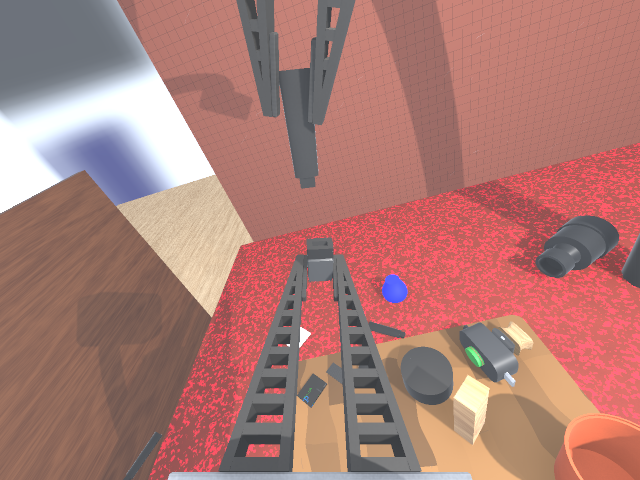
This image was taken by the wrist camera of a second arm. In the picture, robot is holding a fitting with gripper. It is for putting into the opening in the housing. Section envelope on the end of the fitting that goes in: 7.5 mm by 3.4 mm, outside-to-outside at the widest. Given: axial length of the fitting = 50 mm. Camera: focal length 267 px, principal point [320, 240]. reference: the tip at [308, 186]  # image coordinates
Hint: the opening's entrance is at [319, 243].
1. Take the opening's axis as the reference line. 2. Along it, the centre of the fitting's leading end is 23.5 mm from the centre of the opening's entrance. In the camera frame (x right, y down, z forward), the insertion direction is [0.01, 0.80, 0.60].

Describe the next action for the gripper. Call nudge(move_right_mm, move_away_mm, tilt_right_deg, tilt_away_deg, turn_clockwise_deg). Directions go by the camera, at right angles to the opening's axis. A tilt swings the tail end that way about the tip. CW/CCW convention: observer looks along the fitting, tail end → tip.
nudge(5.3, -16.6, 5, -6, 1)
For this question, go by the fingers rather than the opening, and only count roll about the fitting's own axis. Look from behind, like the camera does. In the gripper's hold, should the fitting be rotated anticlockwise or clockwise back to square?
It should be rotated clockwise by 17 degrees.
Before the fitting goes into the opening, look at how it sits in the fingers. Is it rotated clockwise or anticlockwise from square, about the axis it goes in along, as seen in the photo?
It's rotated anticlockwise from square.
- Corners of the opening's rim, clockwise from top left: [312, 241], [327, 240], [327, 245], [312, 246]
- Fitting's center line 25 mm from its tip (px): [301, 134]
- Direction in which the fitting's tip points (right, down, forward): [0.09, 0.85, 0.52]
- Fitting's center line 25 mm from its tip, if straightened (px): [306, 135]
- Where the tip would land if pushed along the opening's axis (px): [309, 225]
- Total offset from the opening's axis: 17 mm
